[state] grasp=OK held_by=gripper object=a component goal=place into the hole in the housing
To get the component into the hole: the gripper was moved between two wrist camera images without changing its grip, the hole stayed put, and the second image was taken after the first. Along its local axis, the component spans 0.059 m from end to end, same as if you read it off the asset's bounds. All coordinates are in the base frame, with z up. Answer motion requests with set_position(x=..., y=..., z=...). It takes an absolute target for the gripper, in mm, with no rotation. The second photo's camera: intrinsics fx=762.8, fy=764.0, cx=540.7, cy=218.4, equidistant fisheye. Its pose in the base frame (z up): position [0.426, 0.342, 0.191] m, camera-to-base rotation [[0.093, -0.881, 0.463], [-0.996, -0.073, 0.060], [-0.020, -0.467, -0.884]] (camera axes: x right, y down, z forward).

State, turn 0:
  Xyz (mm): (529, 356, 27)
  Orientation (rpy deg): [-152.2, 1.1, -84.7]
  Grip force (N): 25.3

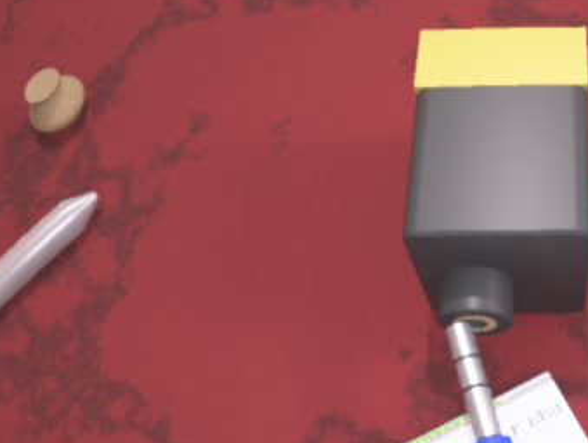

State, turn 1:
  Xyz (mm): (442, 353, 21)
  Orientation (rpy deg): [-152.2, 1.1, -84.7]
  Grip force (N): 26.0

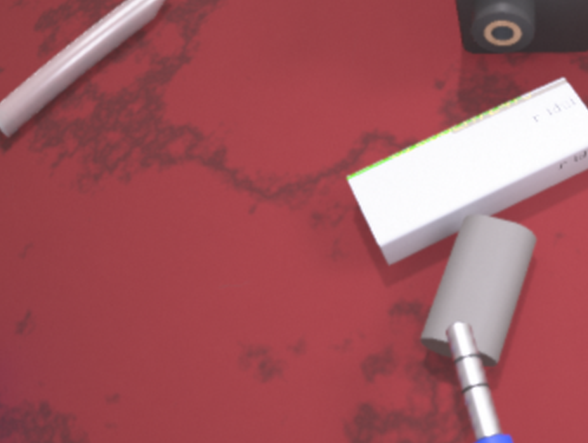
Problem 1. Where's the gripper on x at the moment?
442

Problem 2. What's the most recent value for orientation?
[-152.2, 1.1, -84.7]

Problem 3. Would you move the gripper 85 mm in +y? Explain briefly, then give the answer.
Now at (442, 353, 21)
Move by (0, 85, 0)
x: 442 + 0 = 442
y: 353 + 85 = 438
z: 21 + 0 = 21
Final answer: set_position(x=442, y=438, z=21)
